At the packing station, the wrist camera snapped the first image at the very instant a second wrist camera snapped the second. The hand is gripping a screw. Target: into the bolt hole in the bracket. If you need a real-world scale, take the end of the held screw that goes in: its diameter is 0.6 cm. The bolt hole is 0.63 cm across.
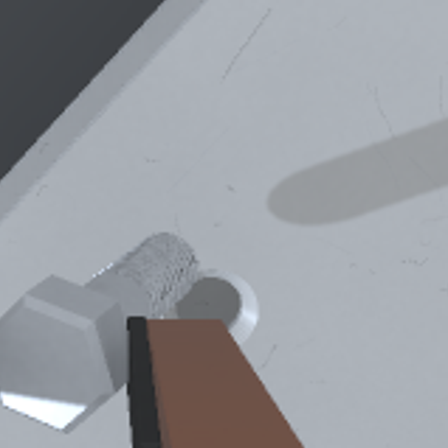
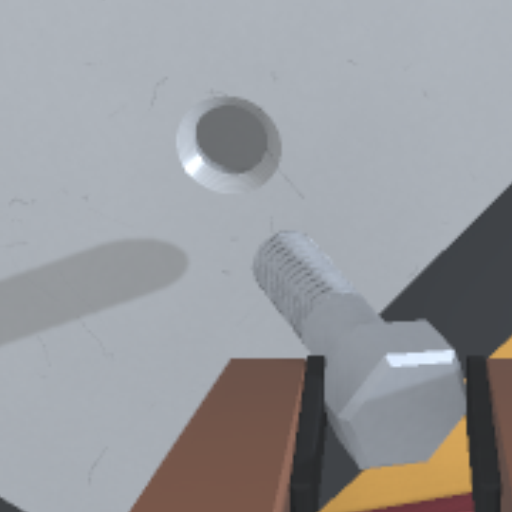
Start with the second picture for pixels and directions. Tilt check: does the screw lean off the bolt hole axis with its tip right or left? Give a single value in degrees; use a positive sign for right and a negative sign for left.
-25
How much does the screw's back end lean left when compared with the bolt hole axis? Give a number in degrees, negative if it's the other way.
-25
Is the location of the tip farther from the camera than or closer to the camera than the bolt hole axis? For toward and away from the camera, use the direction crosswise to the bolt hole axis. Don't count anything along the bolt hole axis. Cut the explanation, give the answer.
farther
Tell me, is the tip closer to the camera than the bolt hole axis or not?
no
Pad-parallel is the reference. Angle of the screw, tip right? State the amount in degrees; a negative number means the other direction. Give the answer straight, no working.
-26
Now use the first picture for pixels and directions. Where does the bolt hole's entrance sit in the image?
(210, 313)
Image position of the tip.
(167, 264)
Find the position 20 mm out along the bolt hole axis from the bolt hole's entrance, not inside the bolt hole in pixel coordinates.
(238, 415)
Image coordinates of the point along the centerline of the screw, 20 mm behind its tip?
(66, 348)
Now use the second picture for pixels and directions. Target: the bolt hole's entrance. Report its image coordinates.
(229, 146)
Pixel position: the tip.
(284, 261)
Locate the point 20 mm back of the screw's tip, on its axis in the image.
(387, 386)
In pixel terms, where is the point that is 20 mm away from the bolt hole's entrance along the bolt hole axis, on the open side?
(196, 258)
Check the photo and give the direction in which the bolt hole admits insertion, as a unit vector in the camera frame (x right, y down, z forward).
[0.00, -0.56, 0.83]
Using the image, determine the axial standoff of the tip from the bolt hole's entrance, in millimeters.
6.5 mm
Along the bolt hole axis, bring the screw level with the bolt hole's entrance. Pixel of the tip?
(290, 225)
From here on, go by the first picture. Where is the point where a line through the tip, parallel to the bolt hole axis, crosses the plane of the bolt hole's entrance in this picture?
(162, 238)
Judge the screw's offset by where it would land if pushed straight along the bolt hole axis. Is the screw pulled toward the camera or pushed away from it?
pulled
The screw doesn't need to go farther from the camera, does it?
Yes, it does.
